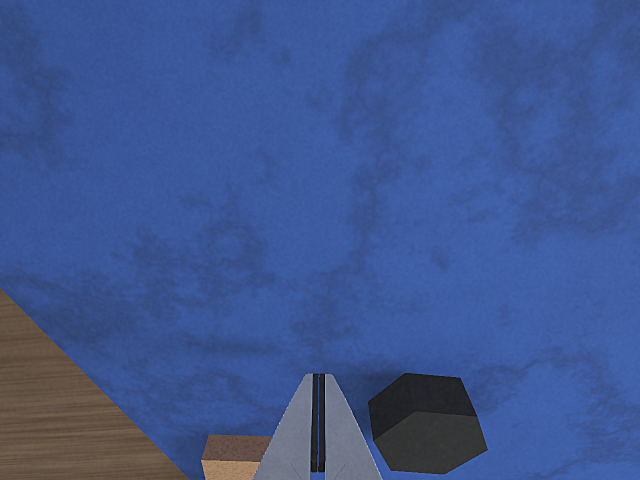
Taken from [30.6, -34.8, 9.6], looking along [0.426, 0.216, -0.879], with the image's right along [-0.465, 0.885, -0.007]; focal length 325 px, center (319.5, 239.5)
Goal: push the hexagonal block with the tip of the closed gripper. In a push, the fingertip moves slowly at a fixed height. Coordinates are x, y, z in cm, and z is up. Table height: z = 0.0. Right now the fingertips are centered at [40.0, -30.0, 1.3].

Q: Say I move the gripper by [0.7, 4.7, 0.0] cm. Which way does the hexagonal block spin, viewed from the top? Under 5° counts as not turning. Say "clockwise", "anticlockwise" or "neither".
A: neither
